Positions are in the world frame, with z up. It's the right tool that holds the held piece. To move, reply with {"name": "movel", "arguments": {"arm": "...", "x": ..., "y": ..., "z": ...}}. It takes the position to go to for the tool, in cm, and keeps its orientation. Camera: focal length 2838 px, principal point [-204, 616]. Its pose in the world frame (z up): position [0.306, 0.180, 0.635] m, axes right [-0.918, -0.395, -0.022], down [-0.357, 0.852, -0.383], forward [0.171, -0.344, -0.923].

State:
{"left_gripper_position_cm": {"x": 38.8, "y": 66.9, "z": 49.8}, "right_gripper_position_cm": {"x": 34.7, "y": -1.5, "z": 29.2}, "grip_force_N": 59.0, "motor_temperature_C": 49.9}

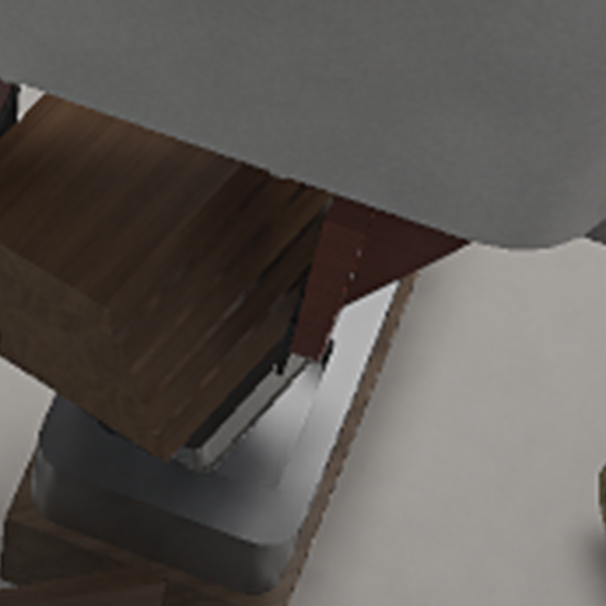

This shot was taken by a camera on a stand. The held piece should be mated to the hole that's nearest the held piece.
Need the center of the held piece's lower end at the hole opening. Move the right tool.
{"name": "movel", "arguments": {"arm": "right", "x": 34.6, "y": -1.8, "z": 28.7}}

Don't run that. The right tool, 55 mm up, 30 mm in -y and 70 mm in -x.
{"name": "movel", "arguments": {"arm": "right", "x": 27.7, "y": -4.5, "z": 34.7}}
